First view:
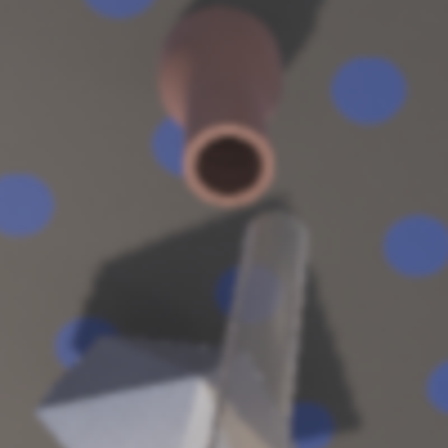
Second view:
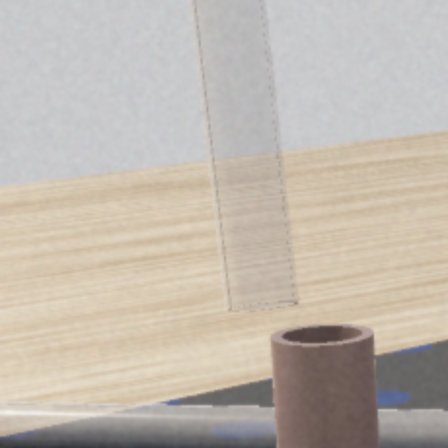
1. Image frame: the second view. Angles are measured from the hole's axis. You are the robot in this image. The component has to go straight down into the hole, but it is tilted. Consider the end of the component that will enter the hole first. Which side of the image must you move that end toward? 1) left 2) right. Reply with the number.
1
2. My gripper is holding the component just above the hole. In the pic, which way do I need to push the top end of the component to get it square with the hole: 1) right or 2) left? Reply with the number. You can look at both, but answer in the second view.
1
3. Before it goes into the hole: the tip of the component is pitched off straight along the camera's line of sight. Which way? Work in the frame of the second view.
Toward the lens
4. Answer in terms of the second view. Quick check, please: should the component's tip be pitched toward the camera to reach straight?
No
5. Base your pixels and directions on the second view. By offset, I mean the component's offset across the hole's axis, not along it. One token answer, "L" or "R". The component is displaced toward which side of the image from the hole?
L
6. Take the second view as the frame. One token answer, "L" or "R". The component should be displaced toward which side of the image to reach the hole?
R
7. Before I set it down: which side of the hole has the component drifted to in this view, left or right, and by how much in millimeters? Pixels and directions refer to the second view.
Left, 8.4 millimeters
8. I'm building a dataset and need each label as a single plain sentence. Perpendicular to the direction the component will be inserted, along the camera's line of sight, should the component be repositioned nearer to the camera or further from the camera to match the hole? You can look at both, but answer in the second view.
It should be repositioned further from the camera.
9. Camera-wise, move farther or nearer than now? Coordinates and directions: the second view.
Farther
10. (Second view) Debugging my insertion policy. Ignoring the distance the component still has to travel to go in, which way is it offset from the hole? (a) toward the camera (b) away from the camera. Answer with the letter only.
a
